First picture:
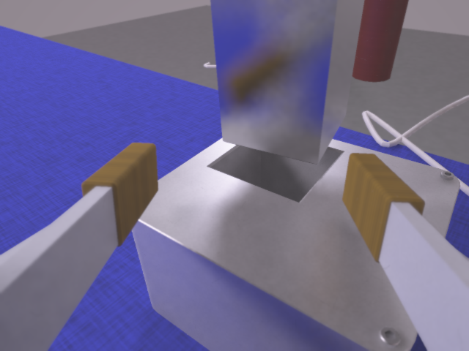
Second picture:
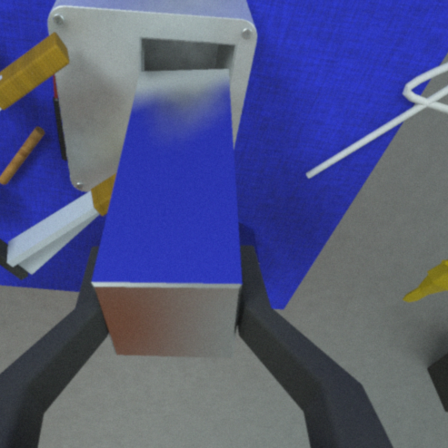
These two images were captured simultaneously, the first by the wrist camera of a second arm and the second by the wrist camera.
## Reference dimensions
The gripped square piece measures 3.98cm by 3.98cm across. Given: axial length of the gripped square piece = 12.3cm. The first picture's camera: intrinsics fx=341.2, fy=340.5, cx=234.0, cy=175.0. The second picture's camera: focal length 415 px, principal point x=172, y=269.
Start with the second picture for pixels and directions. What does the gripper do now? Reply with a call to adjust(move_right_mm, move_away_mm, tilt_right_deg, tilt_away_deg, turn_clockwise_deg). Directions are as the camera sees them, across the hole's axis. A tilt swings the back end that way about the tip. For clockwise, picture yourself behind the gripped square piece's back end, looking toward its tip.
adjust(-0.1, -3.3, 4, 0, 7)
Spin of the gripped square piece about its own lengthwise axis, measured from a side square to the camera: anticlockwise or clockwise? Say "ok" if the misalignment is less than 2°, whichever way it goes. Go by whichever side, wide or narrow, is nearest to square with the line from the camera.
anticlockwise
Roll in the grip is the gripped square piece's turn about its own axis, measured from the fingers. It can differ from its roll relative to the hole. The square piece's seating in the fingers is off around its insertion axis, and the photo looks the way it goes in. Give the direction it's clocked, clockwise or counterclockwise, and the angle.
counterclockwise, 3°
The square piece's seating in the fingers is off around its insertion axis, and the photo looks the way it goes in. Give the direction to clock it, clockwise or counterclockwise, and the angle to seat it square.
clockwise, 3°
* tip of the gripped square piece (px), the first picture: x=286, y=129
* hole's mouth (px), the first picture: x=277, y=158
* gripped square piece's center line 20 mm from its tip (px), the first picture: x=288, y=85
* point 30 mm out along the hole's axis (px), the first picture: x=280, y=95
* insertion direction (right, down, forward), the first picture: [0.02, 0.82, 0.57]
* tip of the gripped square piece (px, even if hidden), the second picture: x=185, y=110
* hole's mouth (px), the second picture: x=184, y=88
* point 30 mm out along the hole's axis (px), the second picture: x=185, y=120
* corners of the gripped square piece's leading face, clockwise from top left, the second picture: x=142, y=72, x=226, y=70, x=223, y=144, x=150, y=145
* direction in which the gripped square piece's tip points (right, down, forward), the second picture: [0.06, -0.77, 0.64]
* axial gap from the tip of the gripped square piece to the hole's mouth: 15 mm
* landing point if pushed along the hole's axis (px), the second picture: x=184, y=94
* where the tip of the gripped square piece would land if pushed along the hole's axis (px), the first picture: x=284, y=160
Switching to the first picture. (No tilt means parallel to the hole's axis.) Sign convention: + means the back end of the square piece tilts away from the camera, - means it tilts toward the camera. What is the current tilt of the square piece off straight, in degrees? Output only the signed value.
-3
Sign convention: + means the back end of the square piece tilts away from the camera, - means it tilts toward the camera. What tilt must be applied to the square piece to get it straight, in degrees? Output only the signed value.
+3
